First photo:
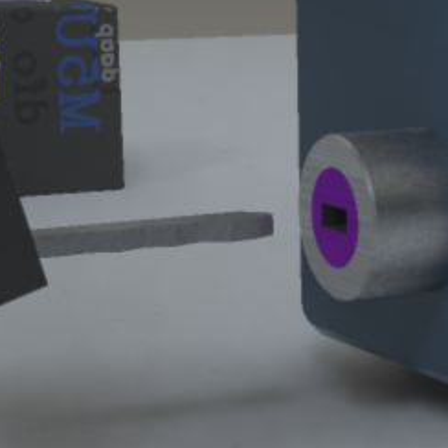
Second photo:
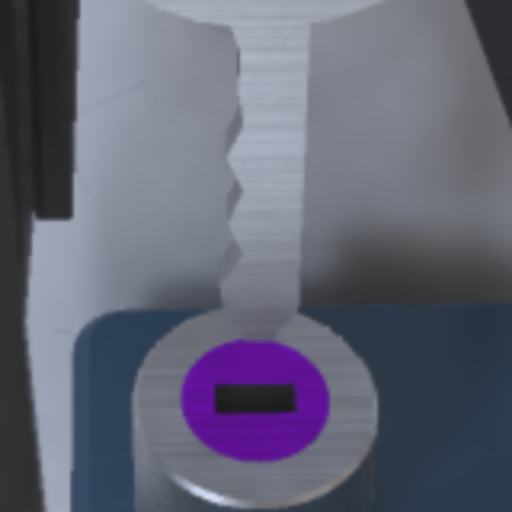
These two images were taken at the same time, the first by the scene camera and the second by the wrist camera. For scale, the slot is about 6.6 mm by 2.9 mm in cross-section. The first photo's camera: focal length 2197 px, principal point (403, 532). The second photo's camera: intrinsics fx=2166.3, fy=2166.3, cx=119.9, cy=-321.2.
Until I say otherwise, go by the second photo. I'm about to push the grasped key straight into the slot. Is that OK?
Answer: Yes. It's lined up and straight, so slide it straight in.
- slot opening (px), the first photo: (334, 218)
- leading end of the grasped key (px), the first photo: (269, 223)
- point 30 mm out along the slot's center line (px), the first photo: (102, 239)
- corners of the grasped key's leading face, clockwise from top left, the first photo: (266, 211), (273, 213), (273, 234), (266, 232)
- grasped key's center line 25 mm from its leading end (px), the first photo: (71, 241)
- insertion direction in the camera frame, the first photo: [0.87, -0.15, 0.48]
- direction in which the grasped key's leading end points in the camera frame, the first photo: [0.87, -0.15, 0.47]
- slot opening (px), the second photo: (255, 399)
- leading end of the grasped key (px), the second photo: (256, 328)
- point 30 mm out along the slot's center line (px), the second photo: (262, 132)
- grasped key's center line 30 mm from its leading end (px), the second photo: (264, 45)
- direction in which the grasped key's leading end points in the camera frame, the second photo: [0.02, 0.83, 0.55]
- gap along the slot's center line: 8.7 mm
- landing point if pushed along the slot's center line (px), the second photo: (254, 400)
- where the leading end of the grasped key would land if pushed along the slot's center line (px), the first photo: (334, 217)
